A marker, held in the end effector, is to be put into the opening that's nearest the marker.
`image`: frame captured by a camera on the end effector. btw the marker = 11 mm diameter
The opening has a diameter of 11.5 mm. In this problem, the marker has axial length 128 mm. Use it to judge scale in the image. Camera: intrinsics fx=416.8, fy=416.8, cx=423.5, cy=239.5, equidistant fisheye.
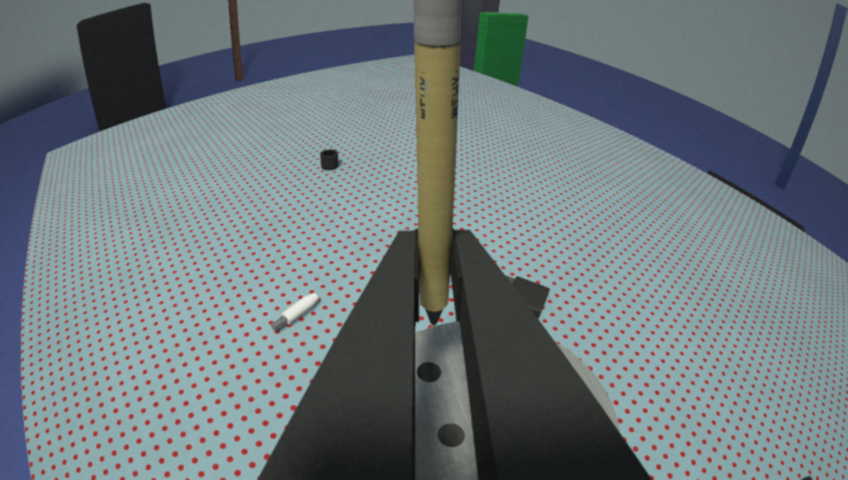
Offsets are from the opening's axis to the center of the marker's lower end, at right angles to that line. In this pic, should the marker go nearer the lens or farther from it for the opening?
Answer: Nearer

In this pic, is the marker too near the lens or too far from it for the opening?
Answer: Too far

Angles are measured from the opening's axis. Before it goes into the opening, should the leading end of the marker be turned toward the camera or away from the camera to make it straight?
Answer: toward

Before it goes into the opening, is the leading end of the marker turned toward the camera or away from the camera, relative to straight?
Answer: away

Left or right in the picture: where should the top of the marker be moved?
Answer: Right
